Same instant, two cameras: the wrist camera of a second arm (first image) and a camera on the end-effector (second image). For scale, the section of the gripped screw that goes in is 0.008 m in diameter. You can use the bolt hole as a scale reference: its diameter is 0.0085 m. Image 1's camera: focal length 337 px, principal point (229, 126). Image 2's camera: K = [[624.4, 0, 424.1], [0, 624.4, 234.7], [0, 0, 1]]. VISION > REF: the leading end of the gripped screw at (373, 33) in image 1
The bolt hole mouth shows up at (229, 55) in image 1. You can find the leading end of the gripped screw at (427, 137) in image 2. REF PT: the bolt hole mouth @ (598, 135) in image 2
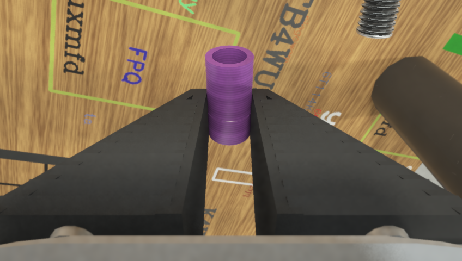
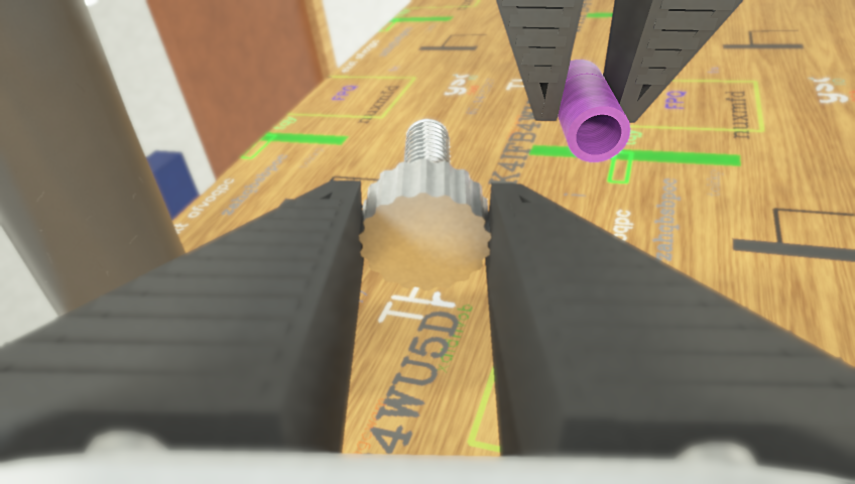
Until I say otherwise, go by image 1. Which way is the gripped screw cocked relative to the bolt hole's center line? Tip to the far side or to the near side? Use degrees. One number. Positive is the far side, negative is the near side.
-5
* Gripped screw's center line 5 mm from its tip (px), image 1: (379, 10)
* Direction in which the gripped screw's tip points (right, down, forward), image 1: [0.00, 0.84, 0.54]
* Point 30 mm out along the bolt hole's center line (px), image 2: (641, 227)
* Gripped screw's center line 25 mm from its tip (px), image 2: (425, 228)
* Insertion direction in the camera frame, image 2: [0.01, -0.59, 0.81]
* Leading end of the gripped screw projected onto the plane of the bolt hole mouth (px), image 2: (427, 120)
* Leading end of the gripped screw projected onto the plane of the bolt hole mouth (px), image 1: (366, 60)
